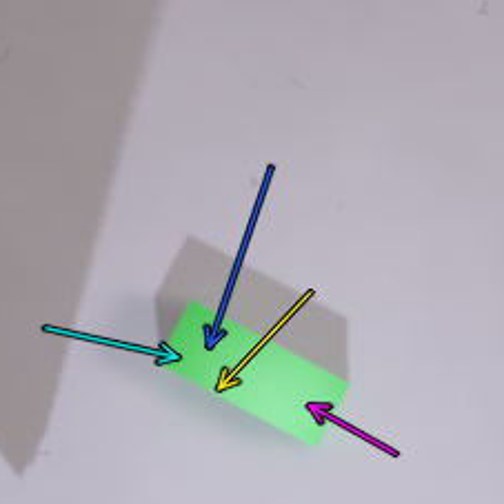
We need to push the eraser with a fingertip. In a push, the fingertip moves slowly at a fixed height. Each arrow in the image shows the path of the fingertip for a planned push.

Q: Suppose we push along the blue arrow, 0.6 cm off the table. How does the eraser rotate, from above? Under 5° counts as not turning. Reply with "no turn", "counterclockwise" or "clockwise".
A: counterclockwise
